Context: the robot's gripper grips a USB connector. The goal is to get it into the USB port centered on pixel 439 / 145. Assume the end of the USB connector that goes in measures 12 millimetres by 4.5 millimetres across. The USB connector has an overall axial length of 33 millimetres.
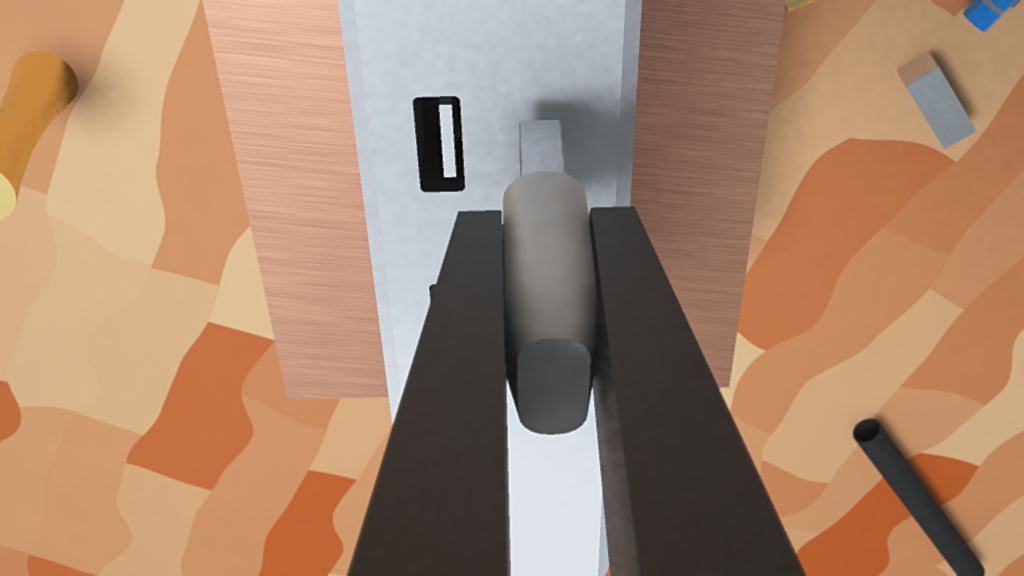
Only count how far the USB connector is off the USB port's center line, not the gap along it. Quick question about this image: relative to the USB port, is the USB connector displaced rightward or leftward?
It's displaced rightward.
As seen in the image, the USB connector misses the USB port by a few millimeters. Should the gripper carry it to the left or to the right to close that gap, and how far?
To the left, 11.2 mm
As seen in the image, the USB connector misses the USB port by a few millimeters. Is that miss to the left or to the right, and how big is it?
To the right, 11.2 mm
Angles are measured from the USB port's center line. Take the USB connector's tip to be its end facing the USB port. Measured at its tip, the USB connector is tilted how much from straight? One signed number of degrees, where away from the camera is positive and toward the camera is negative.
-2°
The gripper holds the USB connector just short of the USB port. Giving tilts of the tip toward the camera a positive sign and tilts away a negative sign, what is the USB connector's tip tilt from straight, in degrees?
+2°
